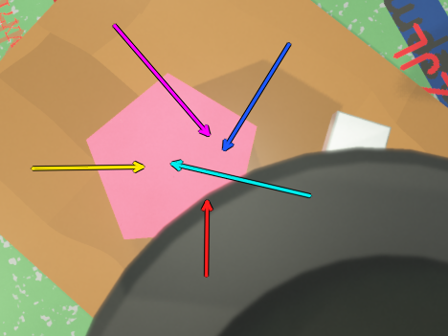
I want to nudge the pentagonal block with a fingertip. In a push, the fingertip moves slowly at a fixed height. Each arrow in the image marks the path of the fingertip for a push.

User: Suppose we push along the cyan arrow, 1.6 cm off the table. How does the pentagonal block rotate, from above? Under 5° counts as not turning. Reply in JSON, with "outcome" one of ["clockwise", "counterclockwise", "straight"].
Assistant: {"outcome": "straight"}

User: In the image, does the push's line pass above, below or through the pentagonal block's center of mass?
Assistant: Through it

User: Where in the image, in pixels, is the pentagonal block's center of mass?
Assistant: [178, 163]

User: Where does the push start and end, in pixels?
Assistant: From [309, 195] to [172, 163]
